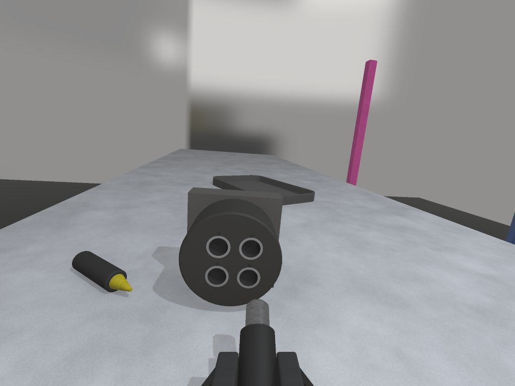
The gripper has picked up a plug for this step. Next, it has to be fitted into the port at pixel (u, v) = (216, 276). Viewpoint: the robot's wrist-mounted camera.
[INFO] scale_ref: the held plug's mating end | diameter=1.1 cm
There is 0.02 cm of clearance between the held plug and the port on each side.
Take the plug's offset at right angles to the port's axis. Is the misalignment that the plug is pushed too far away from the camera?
No

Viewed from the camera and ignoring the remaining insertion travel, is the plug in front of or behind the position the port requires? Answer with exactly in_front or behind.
in_front

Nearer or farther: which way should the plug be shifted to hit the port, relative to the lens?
Farther

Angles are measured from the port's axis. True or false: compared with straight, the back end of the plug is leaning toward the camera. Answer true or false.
false

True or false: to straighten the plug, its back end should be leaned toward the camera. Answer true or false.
true

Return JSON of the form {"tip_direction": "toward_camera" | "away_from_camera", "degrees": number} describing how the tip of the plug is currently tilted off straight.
{"tip_direction": "toward_camera", "degrees": 21}

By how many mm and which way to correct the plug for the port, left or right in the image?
22.7 mm left
